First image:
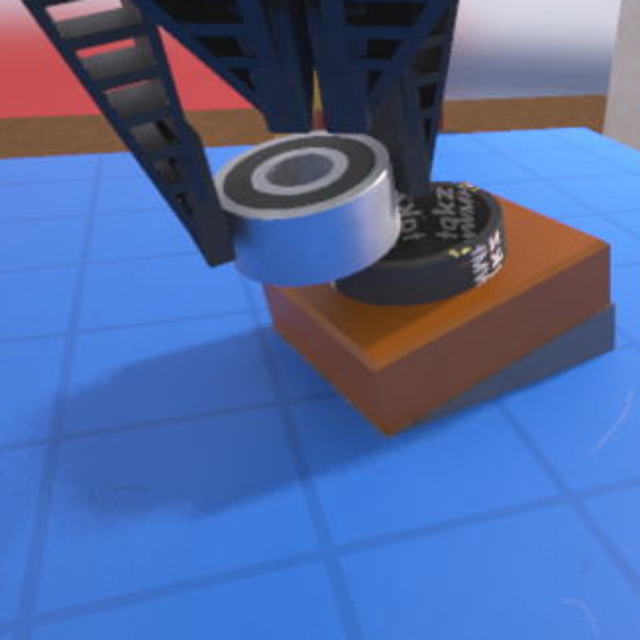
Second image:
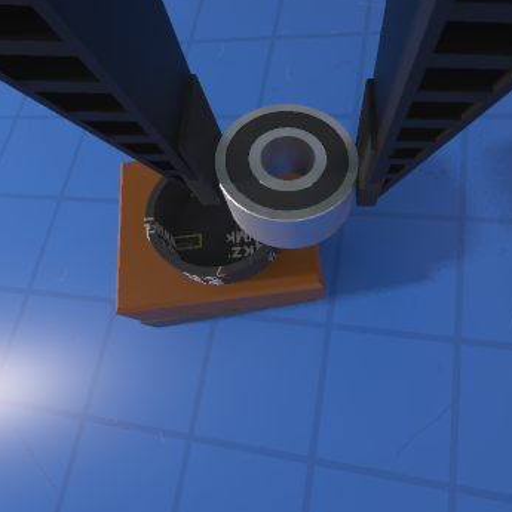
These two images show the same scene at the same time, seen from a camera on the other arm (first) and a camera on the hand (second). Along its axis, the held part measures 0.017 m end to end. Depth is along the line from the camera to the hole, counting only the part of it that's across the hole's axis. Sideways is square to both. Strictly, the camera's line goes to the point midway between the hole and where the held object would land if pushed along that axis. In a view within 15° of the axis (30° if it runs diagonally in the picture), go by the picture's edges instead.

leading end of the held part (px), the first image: [315, 234]
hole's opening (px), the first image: [410, 219]
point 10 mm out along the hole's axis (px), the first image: [404, 183]
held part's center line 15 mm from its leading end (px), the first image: [301, 177]
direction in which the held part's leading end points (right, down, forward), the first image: [0.12, 0.81, 0.58]
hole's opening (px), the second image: [216, 209]
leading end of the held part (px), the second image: [291, 192]
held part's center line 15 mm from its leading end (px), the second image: [288, 161]
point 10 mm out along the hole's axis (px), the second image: [206, 194]
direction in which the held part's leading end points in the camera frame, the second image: [-0.07, 0.35, 0.93]
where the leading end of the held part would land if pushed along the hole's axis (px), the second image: [292, 202]
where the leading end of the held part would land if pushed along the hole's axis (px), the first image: [321, 258]
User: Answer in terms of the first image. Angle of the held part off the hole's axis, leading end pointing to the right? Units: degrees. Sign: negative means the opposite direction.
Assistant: 0
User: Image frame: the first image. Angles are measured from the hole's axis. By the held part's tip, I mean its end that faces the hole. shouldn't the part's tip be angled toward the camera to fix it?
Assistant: yes
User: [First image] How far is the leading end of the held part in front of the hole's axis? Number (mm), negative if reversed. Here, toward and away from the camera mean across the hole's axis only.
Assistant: 11.2
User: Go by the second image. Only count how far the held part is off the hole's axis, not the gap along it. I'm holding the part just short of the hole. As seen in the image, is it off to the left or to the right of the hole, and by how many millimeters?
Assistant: To the right, 24.8 mm
